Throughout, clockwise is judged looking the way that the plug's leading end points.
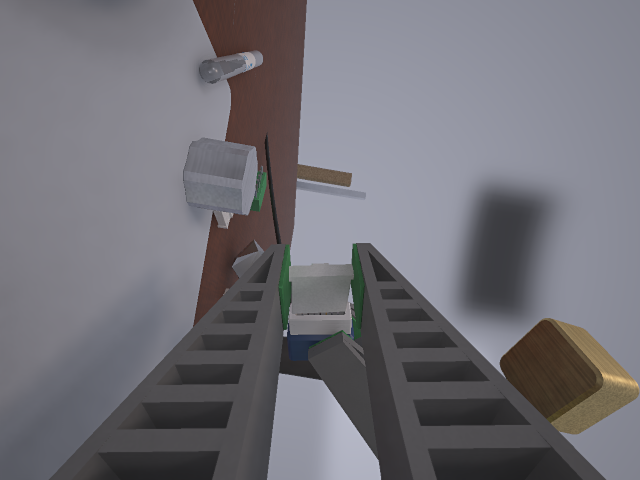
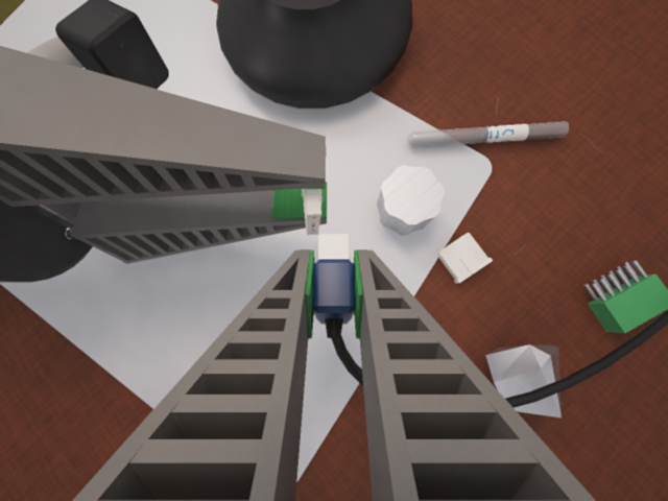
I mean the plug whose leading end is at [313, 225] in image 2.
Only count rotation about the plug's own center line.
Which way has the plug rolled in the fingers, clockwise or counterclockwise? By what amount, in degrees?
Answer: counterclockwise, 5°
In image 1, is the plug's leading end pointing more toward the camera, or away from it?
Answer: away
